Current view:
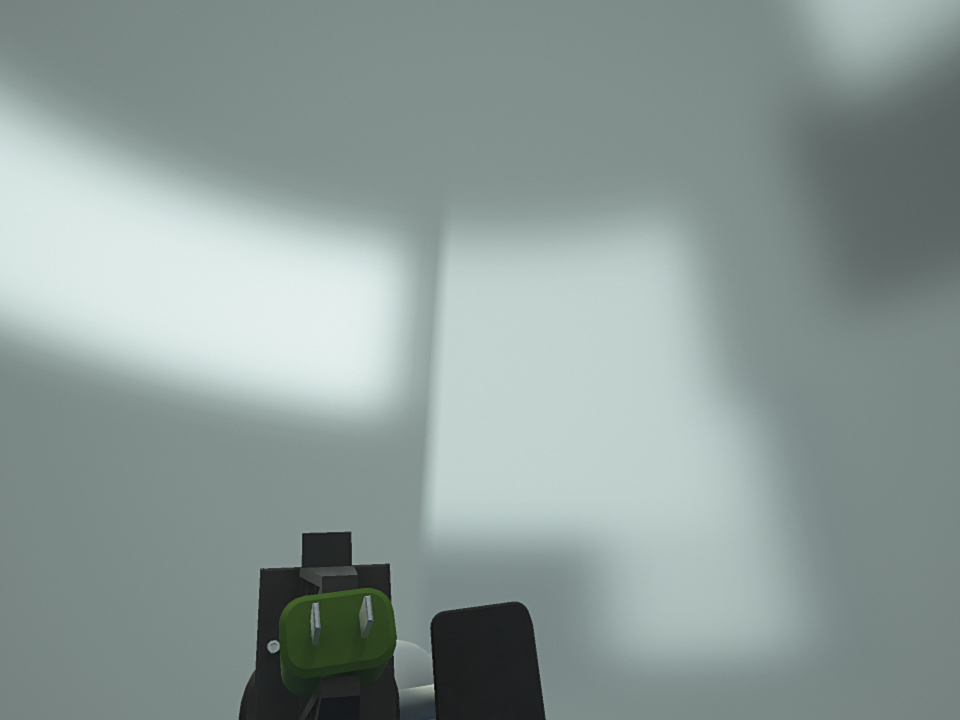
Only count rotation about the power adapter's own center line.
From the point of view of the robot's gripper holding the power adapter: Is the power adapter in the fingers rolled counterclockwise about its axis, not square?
no
